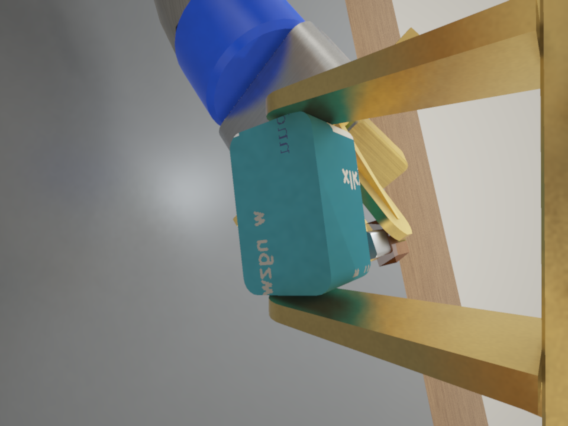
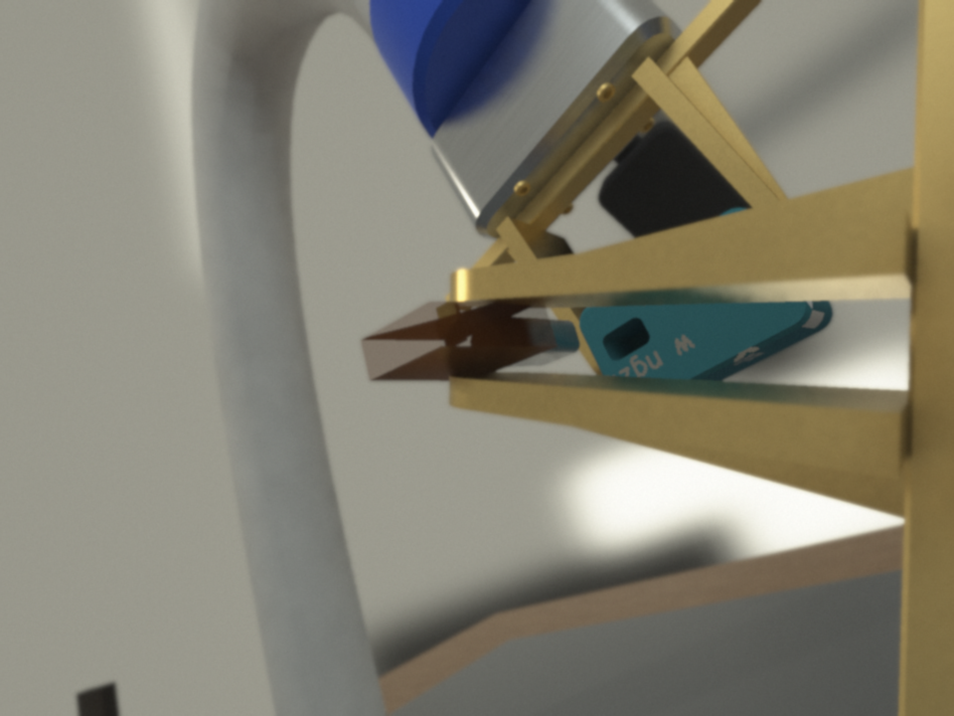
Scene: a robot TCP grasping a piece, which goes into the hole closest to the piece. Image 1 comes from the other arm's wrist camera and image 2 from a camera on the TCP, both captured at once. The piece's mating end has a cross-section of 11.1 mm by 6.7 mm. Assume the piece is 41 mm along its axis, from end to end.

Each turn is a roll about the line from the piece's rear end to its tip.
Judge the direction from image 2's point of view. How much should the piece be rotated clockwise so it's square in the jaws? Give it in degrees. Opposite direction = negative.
+20

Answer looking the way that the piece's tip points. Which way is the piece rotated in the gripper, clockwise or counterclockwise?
Counterclockwise

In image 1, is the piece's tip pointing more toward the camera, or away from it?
Toward
